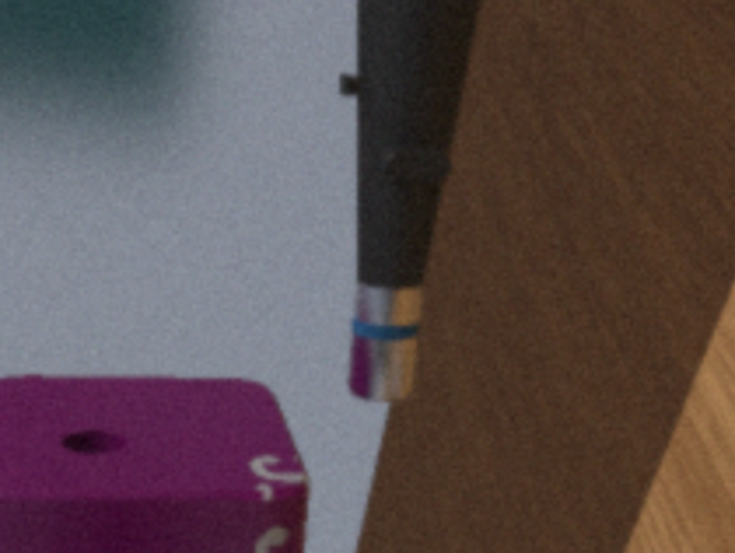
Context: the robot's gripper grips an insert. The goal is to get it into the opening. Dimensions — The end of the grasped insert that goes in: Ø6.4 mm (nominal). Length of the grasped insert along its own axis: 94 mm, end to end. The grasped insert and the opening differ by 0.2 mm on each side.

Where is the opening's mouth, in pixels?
x=94, y=442
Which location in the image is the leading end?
x=378, y=393
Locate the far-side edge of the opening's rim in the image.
x=98, y=431
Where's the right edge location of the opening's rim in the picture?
x=127, y=443
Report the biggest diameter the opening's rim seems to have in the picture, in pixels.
66 px
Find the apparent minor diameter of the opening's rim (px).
23 px
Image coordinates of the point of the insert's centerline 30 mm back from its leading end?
x=410, y=76
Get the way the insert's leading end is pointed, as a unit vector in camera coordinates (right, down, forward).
[-0.03, 0.91, 0.41]
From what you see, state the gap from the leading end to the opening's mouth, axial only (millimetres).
6 mm
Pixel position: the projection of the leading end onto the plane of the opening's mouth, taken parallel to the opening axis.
x=372, y=446
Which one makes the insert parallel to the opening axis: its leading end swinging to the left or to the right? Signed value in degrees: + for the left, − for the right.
0
